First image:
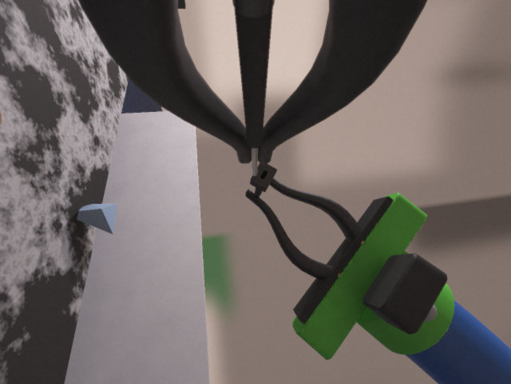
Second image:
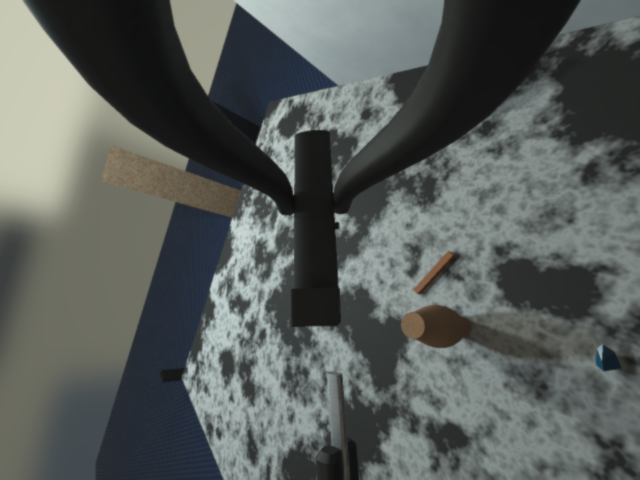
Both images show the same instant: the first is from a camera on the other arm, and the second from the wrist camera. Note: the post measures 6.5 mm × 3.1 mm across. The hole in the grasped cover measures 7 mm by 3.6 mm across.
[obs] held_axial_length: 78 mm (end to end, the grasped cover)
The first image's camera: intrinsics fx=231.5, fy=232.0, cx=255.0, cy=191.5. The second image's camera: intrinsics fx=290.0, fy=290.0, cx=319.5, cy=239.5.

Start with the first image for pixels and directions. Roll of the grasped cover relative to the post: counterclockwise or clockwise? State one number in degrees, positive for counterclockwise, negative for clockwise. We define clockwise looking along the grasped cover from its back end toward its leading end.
+30
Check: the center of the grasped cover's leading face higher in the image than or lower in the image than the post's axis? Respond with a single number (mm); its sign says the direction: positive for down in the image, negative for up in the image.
-2
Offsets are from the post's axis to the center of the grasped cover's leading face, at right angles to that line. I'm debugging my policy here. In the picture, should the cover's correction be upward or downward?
Downward
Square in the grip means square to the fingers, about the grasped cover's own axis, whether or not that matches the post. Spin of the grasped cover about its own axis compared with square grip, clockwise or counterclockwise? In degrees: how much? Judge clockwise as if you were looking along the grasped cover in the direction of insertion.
clockwise, 10°
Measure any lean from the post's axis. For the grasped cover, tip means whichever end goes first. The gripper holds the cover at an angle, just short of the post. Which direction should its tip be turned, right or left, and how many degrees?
Left, 2 degrees
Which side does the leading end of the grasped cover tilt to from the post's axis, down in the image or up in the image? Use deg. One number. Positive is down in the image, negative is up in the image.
-1
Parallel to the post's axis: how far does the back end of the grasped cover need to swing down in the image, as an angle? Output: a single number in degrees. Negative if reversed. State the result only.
-1
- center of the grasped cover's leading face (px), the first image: (263, 174)
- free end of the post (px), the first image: (254, 170)
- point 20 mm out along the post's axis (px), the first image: (254, 177)
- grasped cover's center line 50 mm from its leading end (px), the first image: (259, 187)
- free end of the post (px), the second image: (334, 373)
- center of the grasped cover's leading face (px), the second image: (316, 324)
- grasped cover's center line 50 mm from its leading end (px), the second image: (313, 196)
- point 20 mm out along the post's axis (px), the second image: (330, 318)
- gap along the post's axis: 18 mm
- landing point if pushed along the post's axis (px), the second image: (320, 377)
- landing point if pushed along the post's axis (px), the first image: (264, 168)
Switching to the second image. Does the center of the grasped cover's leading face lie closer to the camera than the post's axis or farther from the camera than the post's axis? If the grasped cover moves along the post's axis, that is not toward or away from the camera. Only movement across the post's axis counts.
closer
